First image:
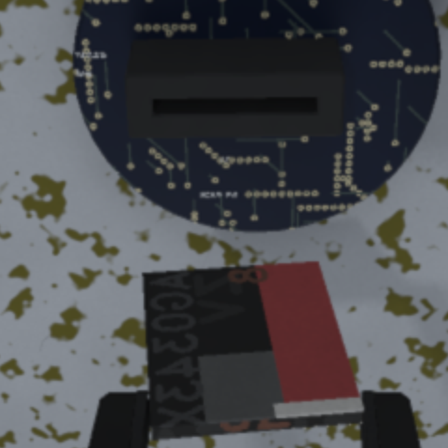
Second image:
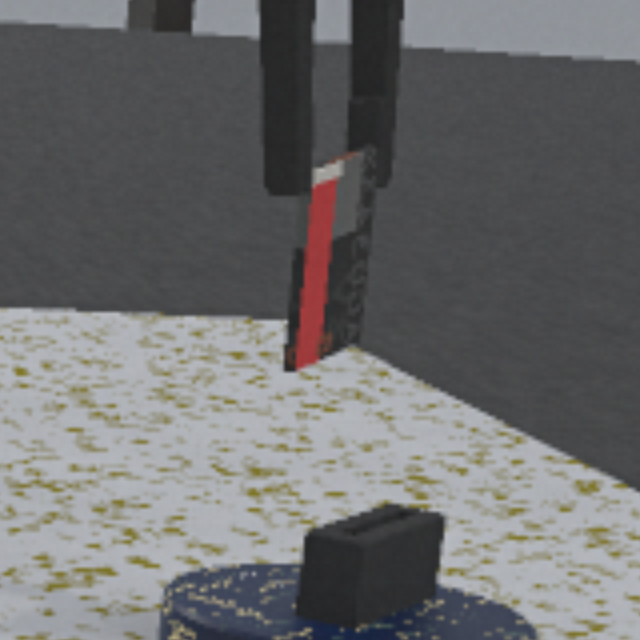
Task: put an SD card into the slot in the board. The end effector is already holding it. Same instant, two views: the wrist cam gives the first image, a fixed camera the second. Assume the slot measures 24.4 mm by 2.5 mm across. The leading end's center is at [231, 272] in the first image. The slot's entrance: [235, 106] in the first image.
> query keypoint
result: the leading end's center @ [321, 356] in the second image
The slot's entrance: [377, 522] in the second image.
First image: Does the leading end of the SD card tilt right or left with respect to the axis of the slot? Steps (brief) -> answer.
Leading end at [231, 272]
30 mm back along its center line: [256, 414]
If it were straight, that would be at [230, 417]
The difference has a component of 26.1 px right
At about 8.81 px/mm, that's 26.1 / 8.81 = 3.0 mm
Its rear end leans asin(3.0 / 30) = 6° that way, so its leading end points left
Answer: Left

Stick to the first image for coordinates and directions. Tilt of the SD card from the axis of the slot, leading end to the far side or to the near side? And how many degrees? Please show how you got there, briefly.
Leading end at [231, 272]
30 mm back along its center line: [256, 414]
If it were straight, that would be at [230, 417]
The difference has a component of 2.3 px to the near side
At about 6.79 px/mm, that's 2.3 / 6.79 = 0.3 mm
Its rear end leans asin(0.3 / 30) = 1° that way, so its leading end points to the far side
Answer: Far side, 1°

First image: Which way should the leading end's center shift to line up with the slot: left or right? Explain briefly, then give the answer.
Leading end at [231, 272], slot at [235, 106]
Gap along the axis ≈ 24.4 mm
Pushed straight in, it lands at [231, 185]
Its miss has a component of 4.1 px left
Scale that way ≈ 6.6 px/mm
Offset = 4.1 / 6.6 = 0.6 mm
Answer: Right

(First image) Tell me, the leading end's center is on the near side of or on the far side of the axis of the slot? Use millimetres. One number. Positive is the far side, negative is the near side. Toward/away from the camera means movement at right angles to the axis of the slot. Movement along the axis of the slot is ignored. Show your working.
The first image: leading end at [231, 272], slot at [235, 106]
The second image: leading end at [321, 356], slot at [377, 522]
Let g be the gap along the axis, d the offset away from the first image's camera, and s the offset to the right in the first image
s ≈ -0.6 mm
In the first image it looks 22.4 mm out along the axis: 0.42 g + 0.91 d = 22.4
In the second image it looks 25.1 mm out along the axis: 0.98 g + 0.08 d - 0.19 s = 25.1
Solving: g = 24.4 mm, d = 13.4 mm
Answer: 13.4
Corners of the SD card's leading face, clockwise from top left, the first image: [142, 271], [318, 260], [317, 273], [142, 284]
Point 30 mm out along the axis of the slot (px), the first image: [235, 207]
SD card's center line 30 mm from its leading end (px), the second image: [340, 170]
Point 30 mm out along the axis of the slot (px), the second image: [403, 336]
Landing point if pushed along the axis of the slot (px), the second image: [302, 505]

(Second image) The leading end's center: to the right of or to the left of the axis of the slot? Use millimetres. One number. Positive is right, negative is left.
-12.0

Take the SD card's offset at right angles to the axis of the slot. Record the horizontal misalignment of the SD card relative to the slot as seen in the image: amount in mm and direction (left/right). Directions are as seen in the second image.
12.0 mm left
